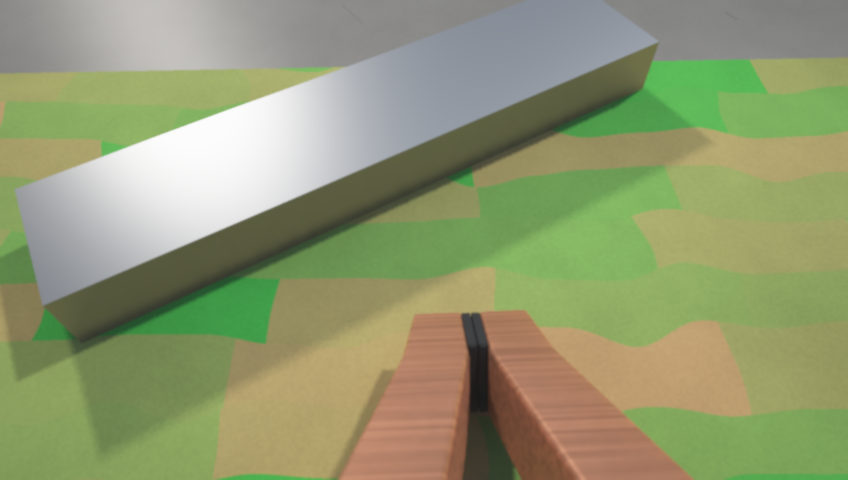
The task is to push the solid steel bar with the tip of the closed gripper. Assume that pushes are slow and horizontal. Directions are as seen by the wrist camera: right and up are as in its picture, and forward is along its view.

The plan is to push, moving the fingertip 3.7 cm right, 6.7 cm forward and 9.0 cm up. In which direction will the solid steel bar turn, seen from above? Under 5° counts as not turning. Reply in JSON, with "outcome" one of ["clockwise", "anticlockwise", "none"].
{"outcome": "anticlockwise"}
